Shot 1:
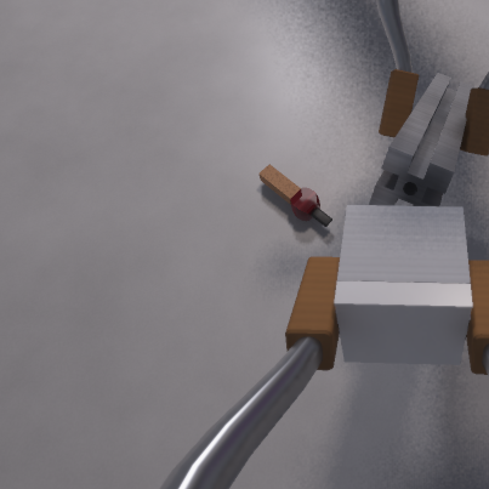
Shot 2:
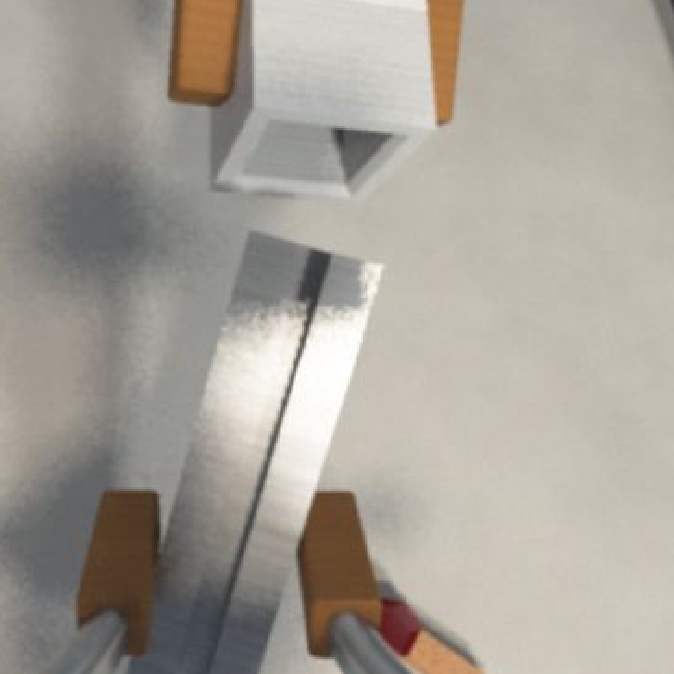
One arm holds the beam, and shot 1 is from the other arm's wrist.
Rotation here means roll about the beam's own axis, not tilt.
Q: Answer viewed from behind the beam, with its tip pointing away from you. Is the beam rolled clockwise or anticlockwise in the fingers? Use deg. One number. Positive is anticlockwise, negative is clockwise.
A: 5

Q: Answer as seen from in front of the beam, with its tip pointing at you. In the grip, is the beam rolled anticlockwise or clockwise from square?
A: Clockwise
